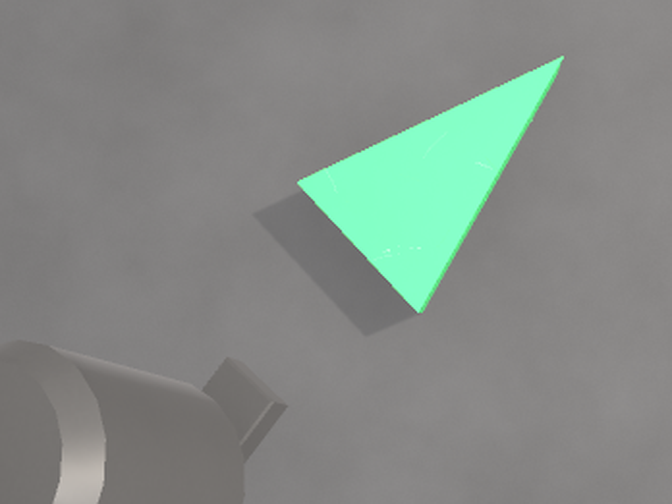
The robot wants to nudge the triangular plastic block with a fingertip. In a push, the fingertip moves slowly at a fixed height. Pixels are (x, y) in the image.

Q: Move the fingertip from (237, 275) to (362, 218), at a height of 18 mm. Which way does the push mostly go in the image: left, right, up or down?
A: right

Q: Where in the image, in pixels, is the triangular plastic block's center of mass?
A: (428, 189)

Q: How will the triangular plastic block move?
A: It slides along with almost no turn.
